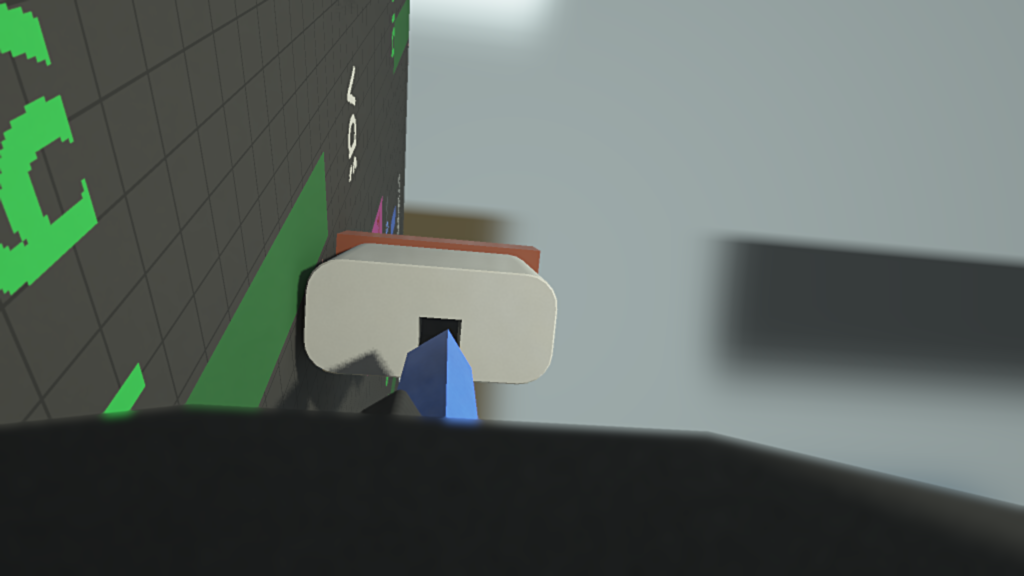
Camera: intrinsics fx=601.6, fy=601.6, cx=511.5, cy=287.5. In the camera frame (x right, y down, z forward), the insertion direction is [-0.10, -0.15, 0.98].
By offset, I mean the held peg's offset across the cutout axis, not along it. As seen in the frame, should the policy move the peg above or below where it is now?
Above
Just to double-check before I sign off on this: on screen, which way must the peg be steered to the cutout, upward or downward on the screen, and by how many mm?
Upward, 1.8 mm
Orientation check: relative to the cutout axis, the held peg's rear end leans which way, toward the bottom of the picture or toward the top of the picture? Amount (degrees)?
0 degrees
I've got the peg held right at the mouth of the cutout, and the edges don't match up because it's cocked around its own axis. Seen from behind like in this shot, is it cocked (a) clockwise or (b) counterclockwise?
b
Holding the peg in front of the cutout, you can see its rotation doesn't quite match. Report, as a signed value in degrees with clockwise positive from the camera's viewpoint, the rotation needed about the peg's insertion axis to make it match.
+35 degrees
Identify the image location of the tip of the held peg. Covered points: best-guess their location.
(439, 360)
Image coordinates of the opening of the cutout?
(438, 339)
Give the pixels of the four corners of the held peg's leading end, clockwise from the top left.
(407, 352), (447, 329), (471, 368), (431, 391)
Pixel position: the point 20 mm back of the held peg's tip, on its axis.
(438, 382)
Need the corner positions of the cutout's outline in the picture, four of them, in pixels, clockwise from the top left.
(418, 316), (461, 319), (458, 361), (415, 358)
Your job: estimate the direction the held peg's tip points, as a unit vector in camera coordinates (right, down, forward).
[-0.10, -0.15, 0.98]
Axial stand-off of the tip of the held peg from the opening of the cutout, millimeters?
Unclear from nearly end-on: roughly 5 to 24 mm. A side view would help.
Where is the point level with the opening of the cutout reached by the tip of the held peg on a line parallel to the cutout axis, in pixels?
(440, 344)
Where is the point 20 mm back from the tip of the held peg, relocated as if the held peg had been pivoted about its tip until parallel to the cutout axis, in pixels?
(438, 382)
